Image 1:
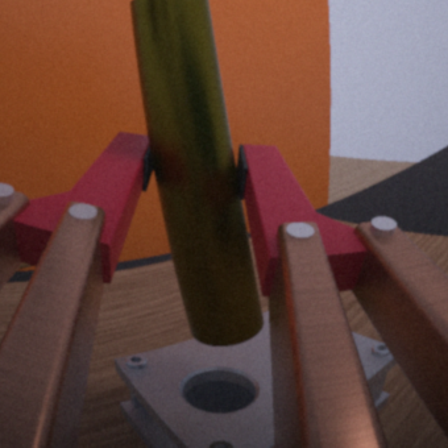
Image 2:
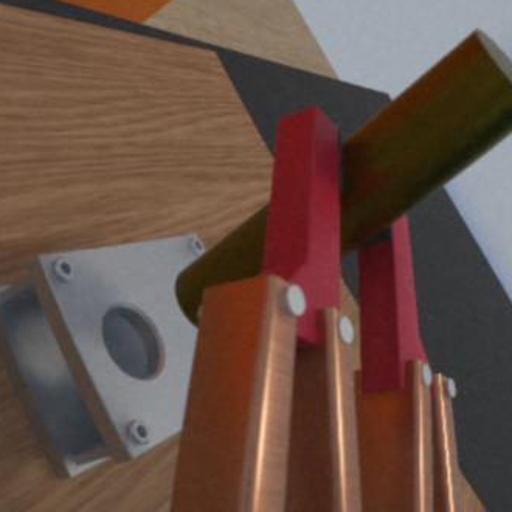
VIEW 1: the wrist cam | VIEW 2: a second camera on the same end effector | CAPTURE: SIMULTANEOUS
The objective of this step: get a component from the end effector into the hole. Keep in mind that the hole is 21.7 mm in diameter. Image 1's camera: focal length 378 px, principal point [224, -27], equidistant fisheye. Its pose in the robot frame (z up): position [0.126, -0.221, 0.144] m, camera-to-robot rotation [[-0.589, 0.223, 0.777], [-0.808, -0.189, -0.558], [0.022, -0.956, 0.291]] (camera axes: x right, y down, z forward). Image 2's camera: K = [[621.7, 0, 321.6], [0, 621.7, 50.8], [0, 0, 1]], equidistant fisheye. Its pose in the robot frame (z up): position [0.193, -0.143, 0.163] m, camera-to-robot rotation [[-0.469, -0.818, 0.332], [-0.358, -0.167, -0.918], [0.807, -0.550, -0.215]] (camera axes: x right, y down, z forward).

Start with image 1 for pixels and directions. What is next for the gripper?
Tilt the component's tail end 10.4° right, pivoting on its tip. Shift the component 2 mm left and 3 mm to the near side. Then guide it straight in.
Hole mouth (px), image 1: [219, 388]
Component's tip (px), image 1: [227, 325]
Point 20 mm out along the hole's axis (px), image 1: [220, 346]
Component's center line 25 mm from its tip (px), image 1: [212, 256]
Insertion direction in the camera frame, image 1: [-0.02, 0.96, -0.29]
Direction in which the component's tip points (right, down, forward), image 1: [0.16, 0.95, -0.26]
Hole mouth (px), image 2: [134, 340]
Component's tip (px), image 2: [207, 300]
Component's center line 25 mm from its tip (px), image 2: [270, 255]
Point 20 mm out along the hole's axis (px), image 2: [185, 315]
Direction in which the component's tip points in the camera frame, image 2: [-0.70, 0.64, 0.33]
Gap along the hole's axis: 27 mm
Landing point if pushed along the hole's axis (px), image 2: [138, 335]
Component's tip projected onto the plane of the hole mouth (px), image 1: [224, 383]

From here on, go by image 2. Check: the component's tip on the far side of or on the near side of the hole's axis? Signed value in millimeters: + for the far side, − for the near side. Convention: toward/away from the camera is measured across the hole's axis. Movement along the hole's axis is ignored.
3
